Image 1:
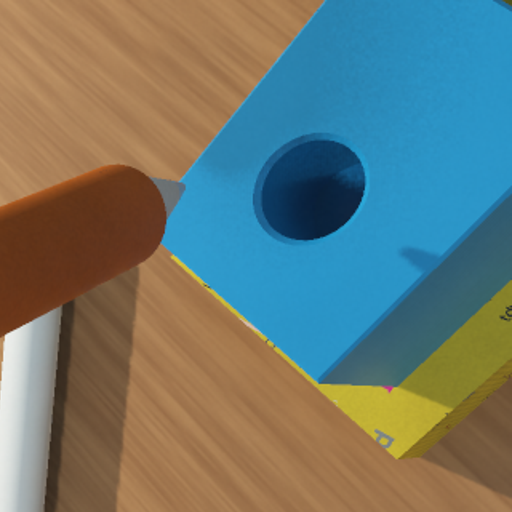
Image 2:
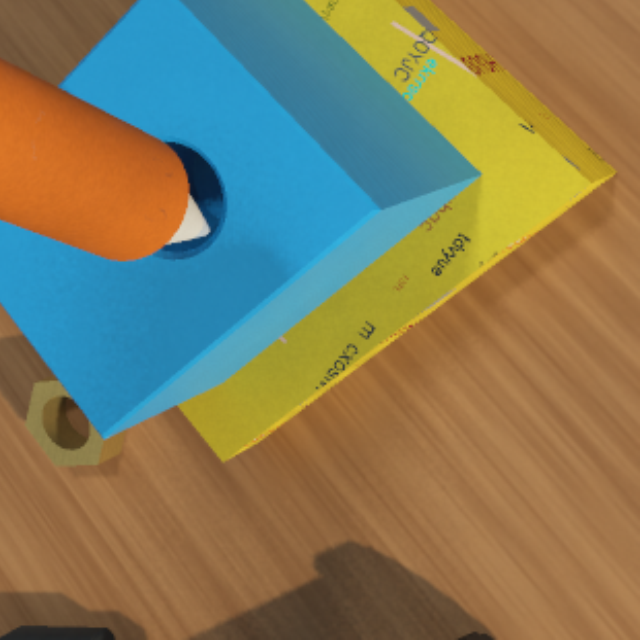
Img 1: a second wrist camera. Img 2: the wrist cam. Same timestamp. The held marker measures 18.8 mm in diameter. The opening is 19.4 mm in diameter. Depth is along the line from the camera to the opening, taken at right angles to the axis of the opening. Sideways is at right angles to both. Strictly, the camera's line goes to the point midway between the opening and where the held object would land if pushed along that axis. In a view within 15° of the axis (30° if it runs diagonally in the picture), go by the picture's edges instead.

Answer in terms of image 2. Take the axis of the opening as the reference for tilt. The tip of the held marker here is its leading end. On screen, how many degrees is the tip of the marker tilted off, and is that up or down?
18°, down
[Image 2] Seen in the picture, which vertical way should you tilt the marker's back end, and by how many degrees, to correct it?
Down, 18°
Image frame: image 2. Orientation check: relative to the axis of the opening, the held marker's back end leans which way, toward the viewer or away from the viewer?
toward
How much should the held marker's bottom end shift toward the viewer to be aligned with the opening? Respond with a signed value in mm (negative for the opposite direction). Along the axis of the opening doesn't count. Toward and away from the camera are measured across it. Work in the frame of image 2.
-15.0
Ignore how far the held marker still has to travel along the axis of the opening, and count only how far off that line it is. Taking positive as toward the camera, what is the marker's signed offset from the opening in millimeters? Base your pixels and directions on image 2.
+15.0 mm
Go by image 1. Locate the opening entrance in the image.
x=309, y=189
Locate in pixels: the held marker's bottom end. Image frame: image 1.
x=181, y=187
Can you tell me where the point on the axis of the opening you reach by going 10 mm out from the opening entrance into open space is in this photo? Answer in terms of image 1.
x=289, y=182
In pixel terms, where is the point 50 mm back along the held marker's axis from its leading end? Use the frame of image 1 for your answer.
x=46, y=249
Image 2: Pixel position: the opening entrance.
x=165, y=197
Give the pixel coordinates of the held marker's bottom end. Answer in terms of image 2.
x=203, y=230
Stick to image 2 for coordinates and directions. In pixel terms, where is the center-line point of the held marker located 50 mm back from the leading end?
x=39, y=158
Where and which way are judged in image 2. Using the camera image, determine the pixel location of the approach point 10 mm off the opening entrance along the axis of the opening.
x=136, y=205
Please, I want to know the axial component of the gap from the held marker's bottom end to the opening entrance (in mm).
19.8 mm
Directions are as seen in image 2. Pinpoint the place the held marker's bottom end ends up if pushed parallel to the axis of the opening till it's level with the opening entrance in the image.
x=260, y=212
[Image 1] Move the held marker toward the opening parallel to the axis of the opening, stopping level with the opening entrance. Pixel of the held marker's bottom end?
x=225, y=200
